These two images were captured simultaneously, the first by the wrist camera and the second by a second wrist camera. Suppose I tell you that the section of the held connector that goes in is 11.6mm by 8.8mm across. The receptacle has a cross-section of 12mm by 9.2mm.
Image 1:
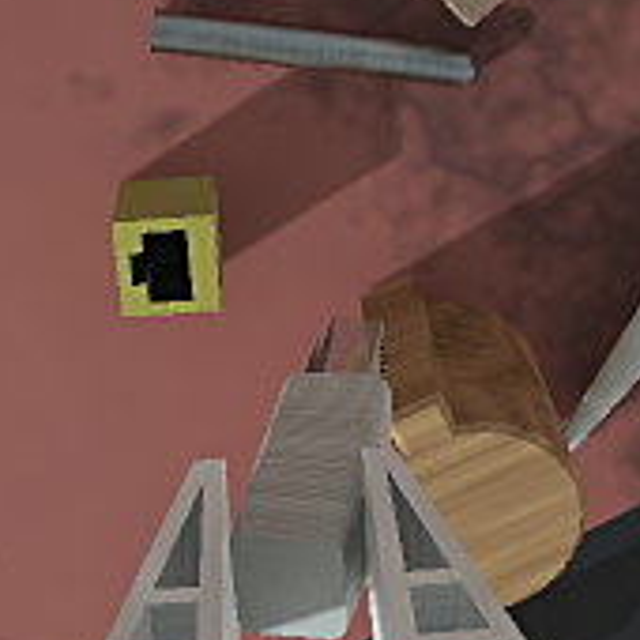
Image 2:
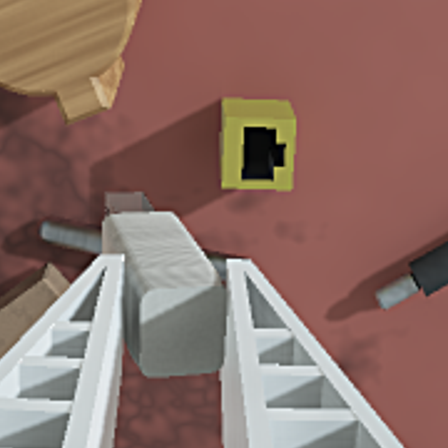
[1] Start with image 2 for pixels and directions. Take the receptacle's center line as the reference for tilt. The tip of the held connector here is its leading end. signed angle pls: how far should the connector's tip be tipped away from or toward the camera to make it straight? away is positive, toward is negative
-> -2°
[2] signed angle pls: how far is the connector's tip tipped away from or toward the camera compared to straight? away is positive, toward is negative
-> +2°
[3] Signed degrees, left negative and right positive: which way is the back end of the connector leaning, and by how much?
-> +14°
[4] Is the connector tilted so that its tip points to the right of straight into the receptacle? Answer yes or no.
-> no
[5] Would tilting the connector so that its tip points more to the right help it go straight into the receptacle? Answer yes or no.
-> yes
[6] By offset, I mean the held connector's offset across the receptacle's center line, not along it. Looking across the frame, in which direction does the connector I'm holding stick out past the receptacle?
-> To the left.
